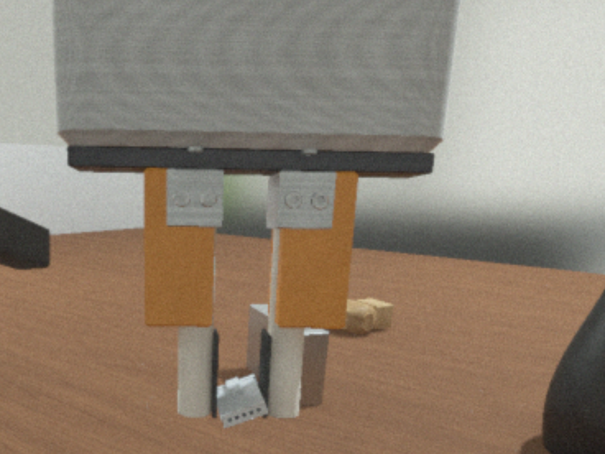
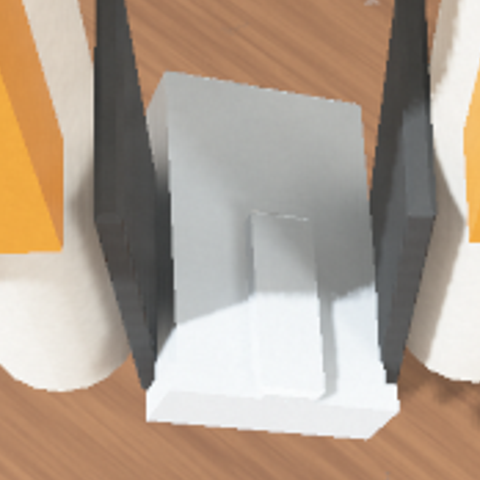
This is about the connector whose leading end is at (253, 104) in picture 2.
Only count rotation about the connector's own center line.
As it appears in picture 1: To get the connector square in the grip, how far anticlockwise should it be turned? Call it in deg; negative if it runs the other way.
-21
